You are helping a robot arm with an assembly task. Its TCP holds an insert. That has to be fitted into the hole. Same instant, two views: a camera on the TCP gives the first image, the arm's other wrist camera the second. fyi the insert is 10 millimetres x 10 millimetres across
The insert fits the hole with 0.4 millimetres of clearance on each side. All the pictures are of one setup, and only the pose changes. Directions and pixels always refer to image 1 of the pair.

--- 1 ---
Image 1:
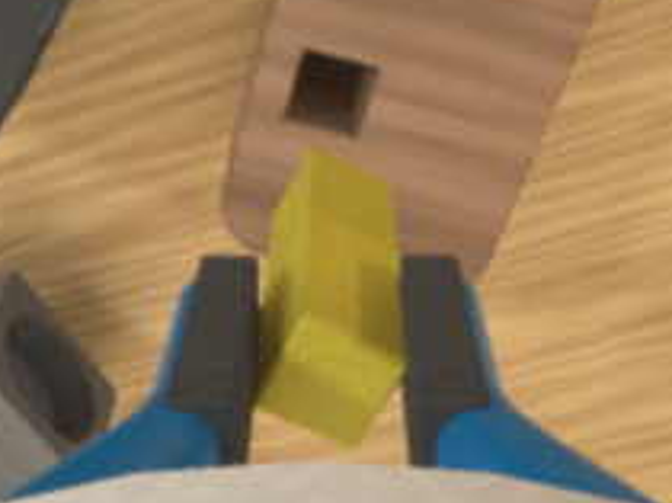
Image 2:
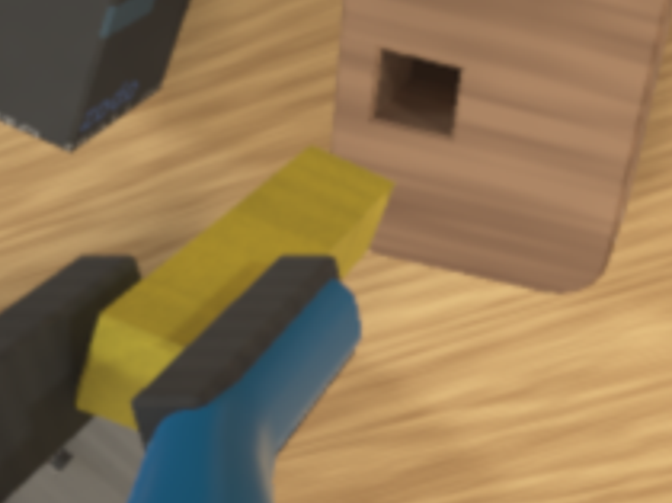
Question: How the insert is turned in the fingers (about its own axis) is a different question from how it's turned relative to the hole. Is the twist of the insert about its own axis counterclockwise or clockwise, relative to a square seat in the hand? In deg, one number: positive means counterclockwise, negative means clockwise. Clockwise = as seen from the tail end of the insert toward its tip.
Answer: -28
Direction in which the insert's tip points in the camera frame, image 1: [0.00, -0.38, 0.93]

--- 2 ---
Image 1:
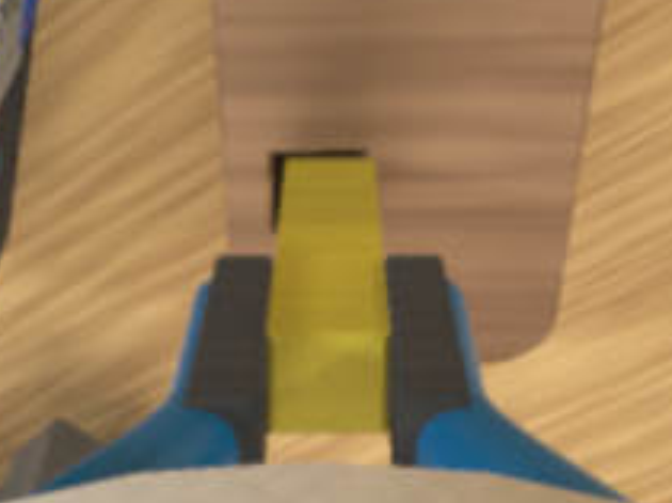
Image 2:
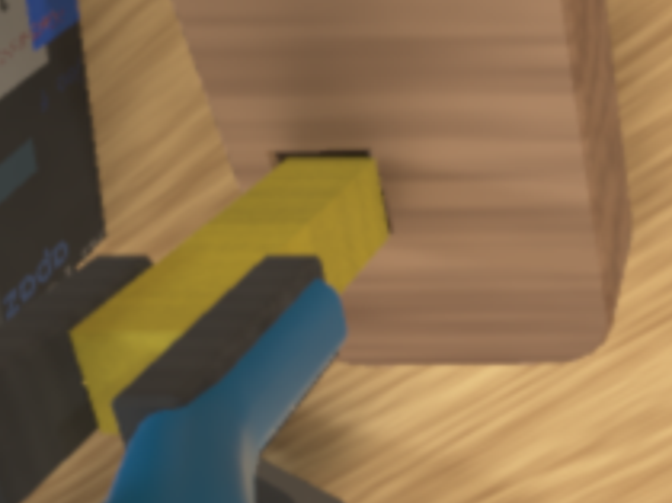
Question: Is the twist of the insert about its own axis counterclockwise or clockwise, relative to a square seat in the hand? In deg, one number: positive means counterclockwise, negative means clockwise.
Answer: 0
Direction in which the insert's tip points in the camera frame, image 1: [0.00, -0.38, 0.93]

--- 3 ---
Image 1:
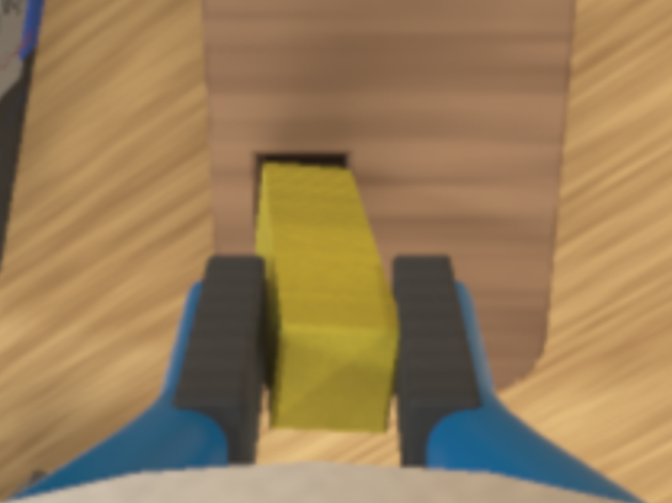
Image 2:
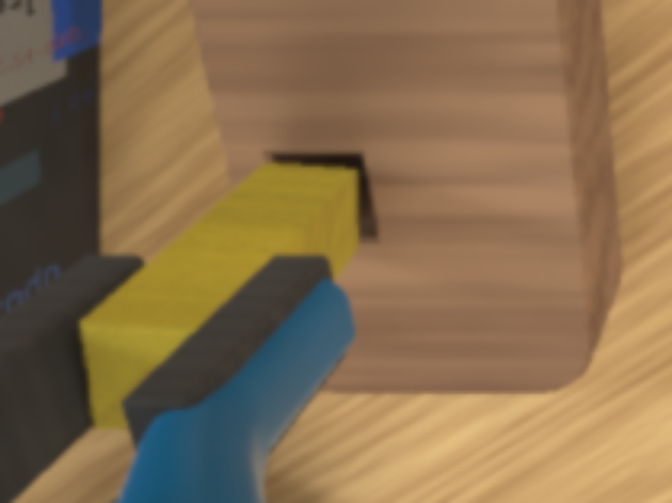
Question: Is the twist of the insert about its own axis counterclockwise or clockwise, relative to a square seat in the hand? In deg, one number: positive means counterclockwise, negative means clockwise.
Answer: -7
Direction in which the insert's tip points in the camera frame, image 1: [-0.10, -0.34, 0.94]

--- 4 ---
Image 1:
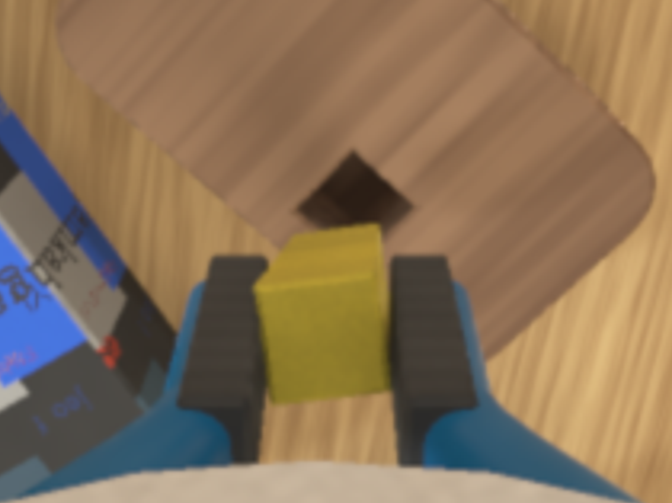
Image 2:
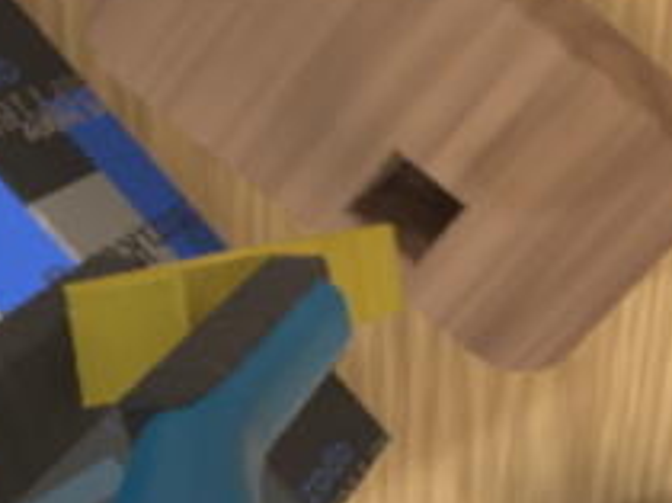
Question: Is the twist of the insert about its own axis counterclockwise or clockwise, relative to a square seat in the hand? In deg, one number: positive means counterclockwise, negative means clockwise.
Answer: 8
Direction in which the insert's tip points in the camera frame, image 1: [0.05, -0.04, 1.00]

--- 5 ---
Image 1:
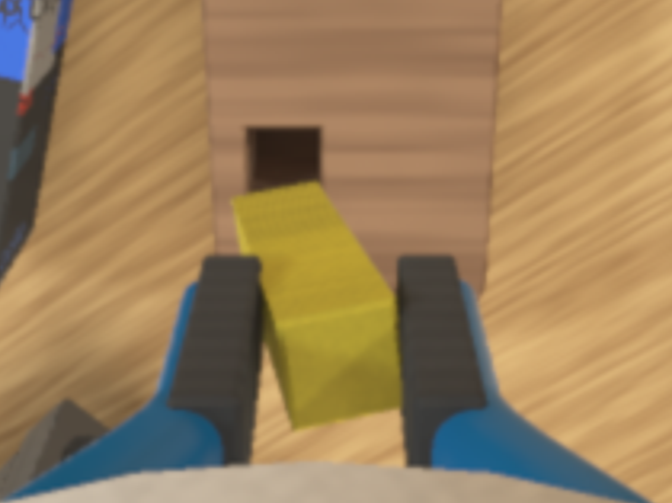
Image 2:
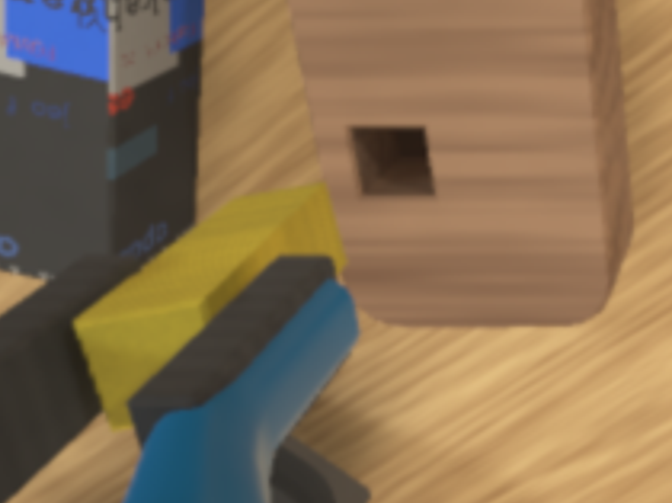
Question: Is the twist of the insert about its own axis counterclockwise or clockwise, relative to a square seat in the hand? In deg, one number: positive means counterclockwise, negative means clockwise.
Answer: 8
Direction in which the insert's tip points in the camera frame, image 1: [-0.19, -0.23, 0.95]

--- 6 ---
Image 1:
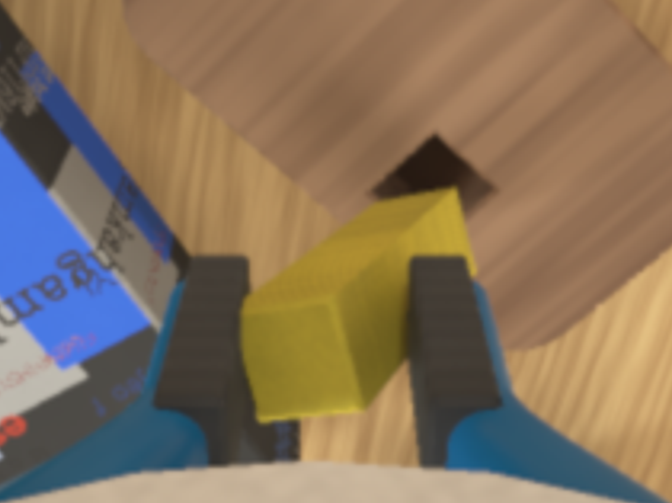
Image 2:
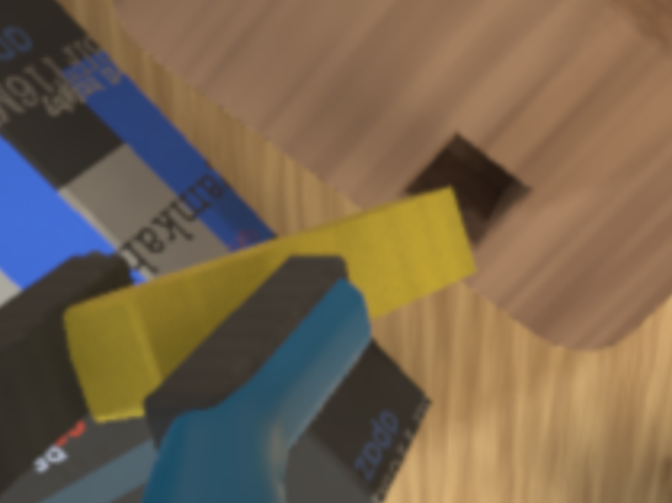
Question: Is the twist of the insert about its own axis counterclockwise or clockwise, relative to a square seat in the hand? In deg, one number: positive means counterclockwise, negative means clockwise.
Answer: 16
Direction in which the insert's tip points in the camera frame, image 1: [0.37, -0.21, 0.91]
